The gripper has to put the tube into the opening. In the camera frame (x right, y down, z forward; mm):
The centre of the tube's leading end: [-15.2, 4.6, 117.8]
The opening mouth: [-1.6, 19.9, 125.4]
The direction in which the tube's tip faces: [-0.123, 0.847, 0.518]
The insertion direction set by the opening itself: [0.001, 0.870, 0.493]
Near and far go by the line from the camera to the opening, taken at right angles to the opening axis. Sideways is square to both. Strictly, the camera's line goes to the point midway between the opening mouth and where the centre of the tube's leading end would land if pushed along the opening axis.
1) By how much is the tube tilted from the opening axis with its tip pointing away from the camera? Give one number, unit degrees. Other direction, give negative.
2
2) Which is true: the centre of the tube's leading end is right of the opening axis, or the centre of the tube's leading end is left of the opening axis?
Left
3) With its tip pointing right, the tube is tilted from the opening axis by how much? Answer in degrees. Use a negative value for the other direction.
-7
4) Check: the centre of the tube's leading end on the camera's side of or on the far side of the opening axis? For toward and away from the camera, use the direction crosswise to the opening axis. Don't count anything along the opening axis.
Far side
